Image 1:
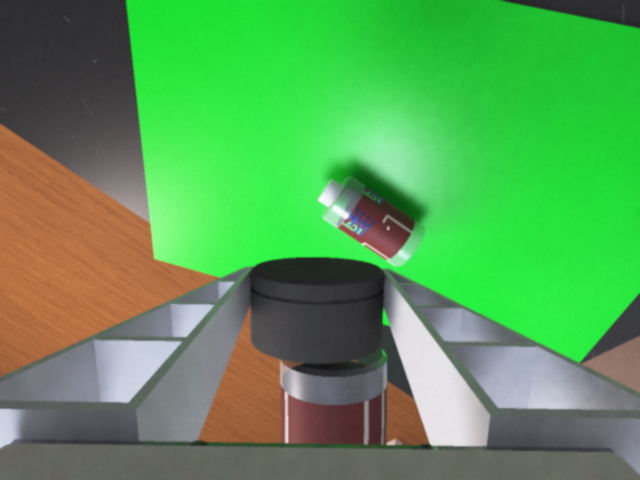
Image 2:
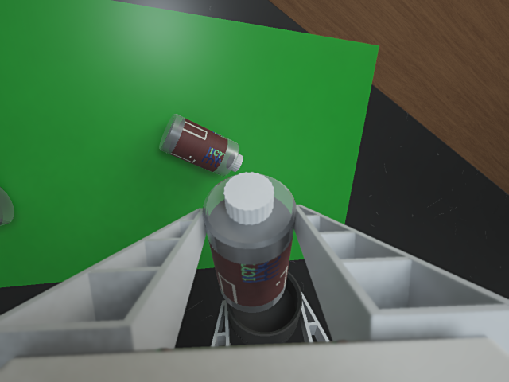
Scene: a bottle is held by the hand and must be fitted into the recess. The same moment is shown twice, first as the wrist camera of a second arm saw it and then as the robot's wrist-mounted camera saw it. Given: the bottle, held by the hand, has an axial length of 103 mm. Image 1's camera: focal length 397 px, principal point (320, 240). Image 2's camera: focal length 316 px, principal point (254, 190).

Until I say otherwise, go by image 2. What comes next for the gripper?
Tilt the bottle's tail end 3° to the far side, pivoting on its leading end. Shift the bottle 9.1 mm right and 7.7 mm to the near side. Then push it straight in.
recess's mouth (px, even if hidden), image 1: (316, 335)
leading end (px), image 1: (333, 350)
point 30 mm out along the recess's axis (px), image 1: (315, 400)
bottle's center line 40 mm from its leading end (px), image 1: (333, 433)
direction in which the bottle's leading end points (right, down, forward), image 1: [0.00, -1.00, -0.07]
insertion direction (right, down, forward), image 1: [0.02, -0.99, -0.12]
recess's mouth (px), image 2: (264, 296)
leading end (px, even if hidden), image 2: (252, 280)
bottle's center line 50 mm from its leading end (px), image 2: (251, 245)
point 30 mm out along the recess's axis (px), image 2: (265, 277)
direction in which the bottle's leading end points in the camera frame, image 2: [0.01, 0.64, 0.77]
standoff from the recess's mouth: 10.4 mm
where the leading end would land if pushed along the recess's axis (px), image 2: (252, 286)
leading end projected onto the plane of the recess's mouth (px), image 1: (333, 329)
